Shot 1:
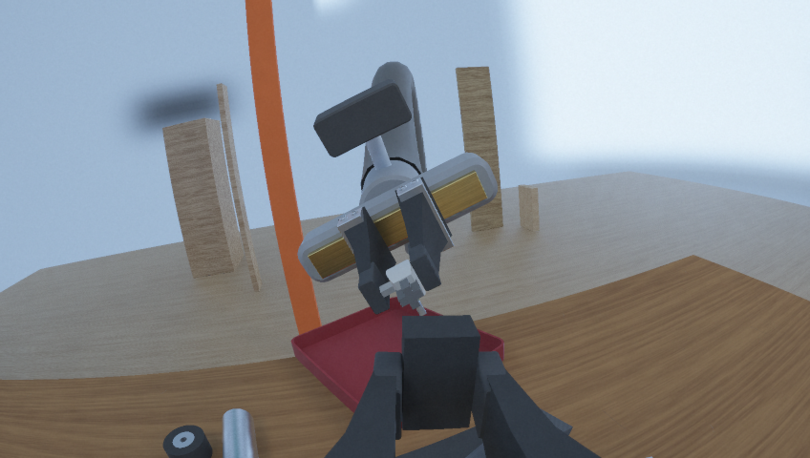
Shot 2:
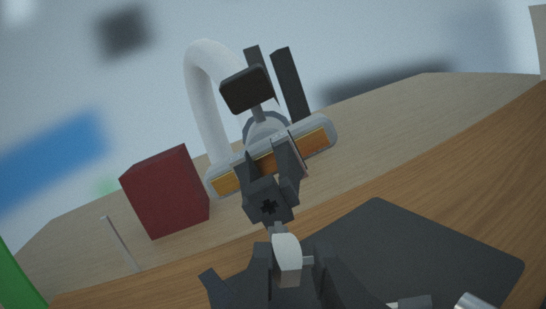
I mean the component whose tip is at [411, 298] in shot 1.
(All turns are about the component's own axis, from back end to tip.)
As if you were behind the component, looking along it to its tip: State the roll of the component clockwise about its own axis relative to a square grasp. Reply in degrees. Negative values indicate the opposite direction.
0
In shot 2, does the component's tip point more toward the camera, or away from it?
Away
